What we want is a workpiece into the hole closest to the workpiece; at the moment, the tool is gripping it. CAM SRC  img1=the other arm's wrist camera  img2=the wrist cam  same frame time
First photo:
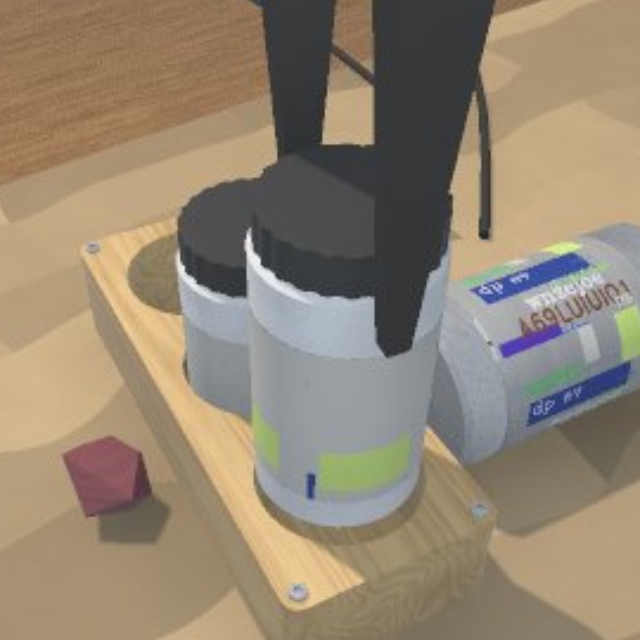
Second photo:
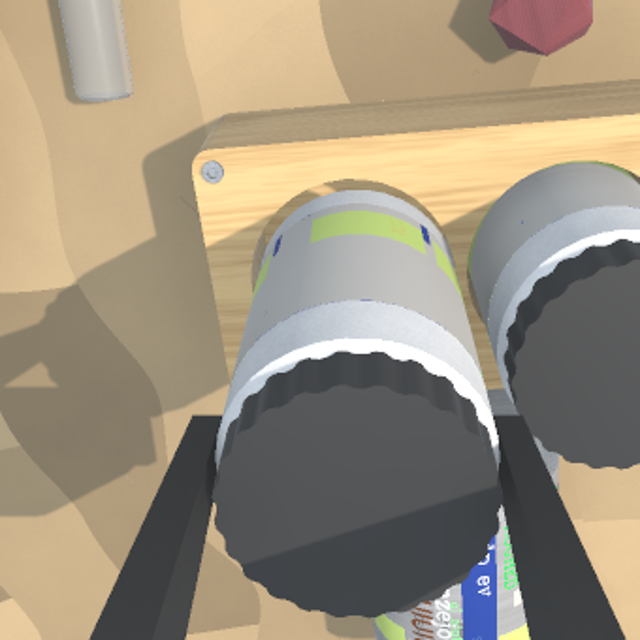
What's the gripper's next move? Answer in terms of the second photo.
It's lined up and straight, so guide it straight in.
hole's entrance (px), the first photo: (339, 472)
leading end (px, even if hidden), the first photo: (336, 463)
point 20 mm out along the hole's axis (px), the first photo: (341, 431)
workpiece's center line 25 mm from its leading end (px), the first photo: (339, 410)
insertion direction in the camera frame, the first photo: [0.00, 0.72, 0.69]
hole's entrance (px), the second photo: (353, 282)
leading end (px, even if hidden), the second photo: (357, 284)
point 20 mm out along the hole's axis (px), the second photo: (353, 311)
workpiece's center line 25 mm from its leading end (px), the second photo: (357, 323)
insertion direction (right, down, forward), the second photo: [0.00, -0.55, 0.84]
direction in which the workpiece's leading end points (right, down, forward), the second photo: [0.00, -0.55, 0.84]
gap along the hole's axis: 3.8 mm
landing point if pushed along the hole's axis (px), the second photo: (357, 279)
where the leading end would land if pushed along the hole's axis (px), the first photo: (336, 470)

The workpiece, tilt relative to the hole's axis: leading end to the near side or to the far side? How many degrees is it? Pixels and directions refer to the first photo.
0°
